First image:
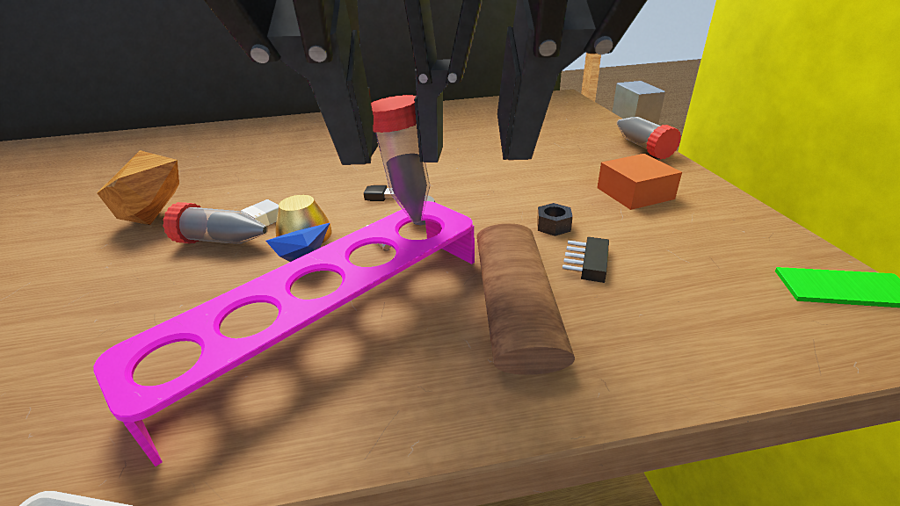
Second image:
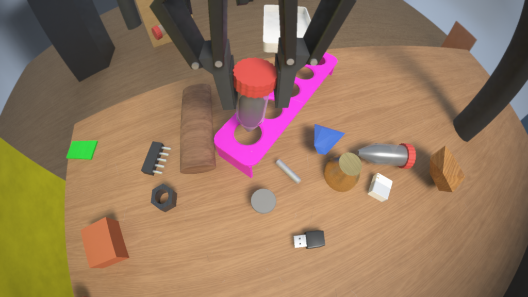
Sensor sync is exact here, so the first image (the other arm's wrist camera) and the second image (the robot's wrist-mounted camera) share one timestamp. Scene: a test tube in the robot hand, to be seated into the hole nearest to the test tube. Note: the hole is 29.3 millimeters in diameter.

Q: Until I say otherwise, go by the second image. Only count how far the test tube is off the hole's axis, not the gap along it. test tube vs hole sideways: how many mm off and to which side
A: 1.5 mm, right
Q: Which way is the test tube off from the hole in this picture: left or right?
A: right
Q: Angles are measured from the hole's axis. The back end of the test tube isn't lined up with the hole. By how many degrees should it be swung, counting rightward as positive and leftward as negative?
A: -6°
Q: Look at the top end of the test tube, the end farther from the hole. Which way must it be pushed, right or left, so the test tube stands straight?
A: Left
